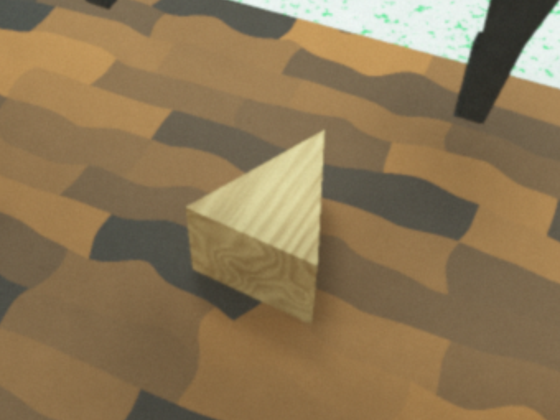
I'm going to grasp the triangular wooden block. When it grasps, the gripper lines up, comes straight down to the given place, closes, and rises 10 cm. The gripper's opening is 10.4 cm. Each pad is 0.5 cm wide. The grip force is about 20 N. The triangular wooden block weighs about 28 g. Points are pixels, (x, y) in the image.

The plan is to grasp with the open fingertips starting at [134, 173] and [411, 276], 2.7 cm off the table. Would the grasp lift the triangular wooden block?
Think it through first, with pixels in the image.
Way in: clear.
The fingers overlap it by 0.9 cm from their tips.
Width at the pads: 3.8 cm
Once gripped, the pads press on it about 25° from head-on.
Weight: about 28 g
Center of mass: [275, 230], 0.5 cm horizontally from the middle of where it's gripped
The pads can hold that.
Answer: Yes
